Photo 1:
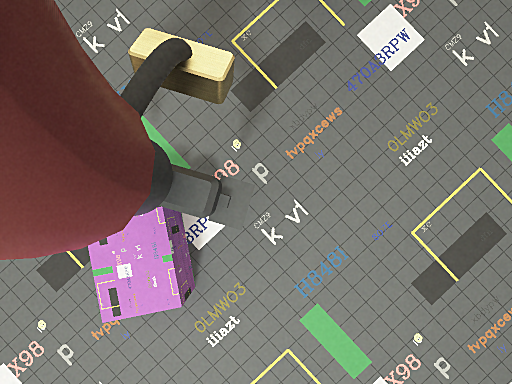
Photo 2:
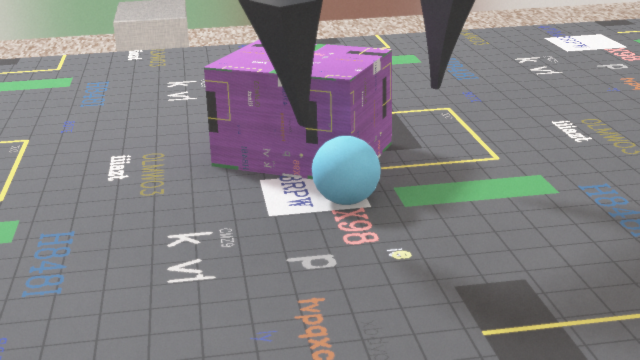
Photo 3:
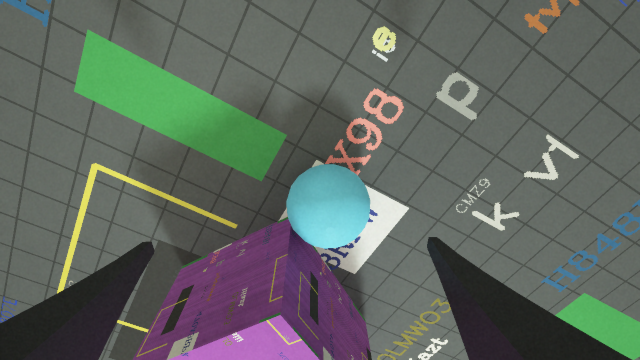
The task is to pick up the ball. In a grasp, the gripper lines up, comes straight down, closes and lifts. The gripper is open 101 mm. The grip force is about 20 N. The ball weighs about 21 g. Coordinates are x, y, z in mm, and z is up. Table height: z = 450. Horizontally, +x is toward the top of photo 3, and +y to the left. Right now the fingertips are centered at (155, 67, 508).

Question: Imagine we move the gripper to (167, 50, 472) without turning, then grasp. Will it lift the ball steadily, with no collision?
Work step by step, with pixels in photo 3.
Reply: Open fingertips: (219, 172) and (441, 169)
Their height above the table: 22 mm
Way in: clear.
The fingers overlap it by 9 mm from their tips.
They only catch its edge, so the first finger pushes it aside.
Answer: No.

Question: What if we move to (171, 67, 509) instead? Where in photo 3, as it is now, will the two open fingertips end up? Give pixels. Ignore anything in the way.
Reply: (140, 208) and (435, 203)

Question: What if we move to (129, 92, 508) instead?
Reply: (106, 297) and (356, 293)

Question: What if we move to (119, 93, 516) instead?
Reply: (100, 331) and (354, 326)

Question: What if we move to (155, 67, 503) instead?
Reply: (159, 237) and (423, 233)

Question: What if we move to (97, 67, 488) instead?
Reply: (198, 310) and (397, 307)

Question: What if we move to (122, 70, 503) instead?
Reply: (170, 299) and (405, 295)
